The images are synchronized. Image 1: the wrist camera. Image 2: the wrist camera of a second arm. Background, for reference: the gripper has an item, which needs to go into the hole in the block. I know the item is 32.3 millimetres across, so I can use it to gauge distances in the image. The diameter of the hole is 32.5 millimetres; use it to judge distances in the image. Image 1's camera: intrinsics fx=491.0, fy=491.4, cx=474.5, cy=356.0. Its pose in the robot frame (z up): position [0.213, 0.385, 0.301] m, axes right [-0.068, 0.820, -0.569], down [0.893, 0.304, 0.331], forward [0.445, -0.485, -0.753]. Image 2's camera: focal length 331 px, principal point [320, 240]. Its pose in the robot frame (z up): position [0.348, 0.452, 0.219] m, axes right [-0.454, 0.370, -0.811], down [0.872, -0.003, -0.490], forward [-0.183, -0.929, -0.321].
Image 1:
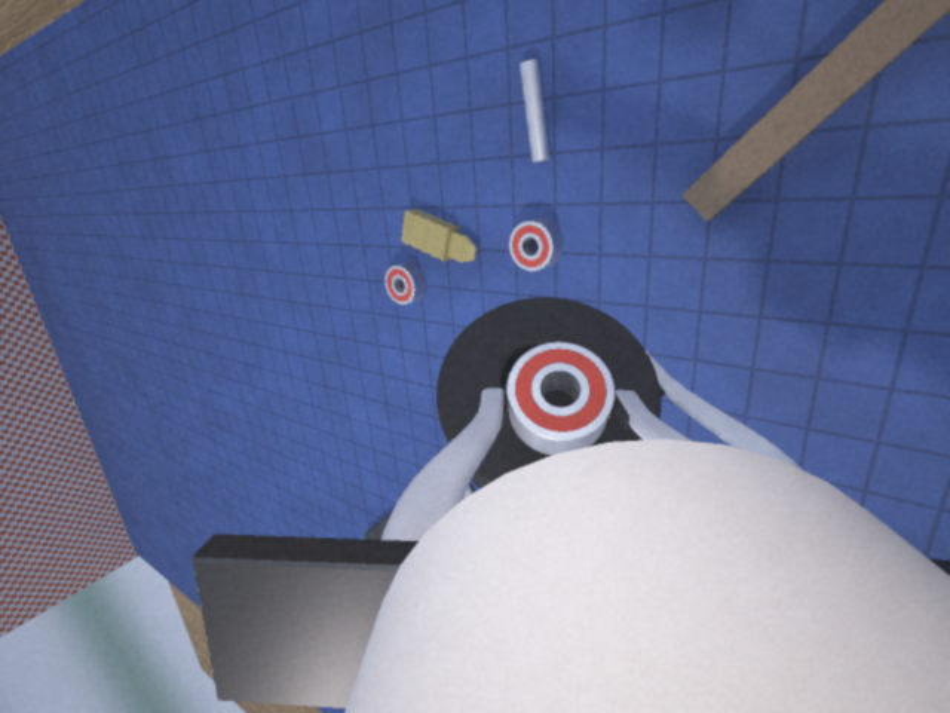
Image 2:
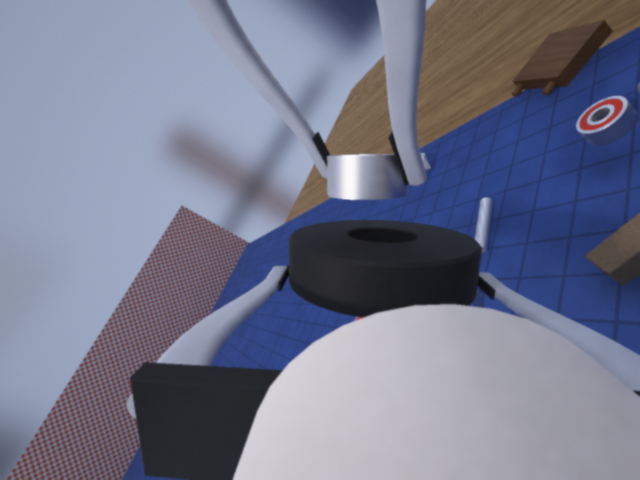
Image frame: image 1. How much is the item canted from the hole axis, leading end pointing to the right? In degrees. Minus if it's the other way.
1
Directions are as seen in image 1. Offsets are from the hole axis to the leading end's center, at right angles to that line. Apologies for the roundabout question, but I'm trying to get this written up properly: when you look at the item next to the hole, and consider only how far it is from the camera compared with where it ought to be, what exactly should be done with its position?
Move it farther from the camera
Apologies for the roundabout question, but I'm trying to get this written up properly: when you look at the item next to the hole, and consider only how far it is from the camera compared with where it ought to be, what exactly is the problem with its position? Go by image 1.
It's too close to the camera
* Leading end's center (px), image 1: [557, 407]
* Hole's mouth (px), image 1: [543, 378]
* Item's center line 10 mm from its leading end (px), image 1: [559, 396]
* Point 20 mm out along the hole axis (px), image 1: [546, 354]
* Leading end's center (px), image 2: [367, 194]
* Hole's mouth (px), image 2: [382, 233]
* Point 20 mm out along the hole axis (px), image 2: [384, 191]
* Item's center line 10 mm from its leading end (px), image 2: [367, 169]
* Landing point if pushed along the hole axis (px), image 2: [365, 242]
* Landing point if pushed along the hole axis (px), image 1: [553, 428]
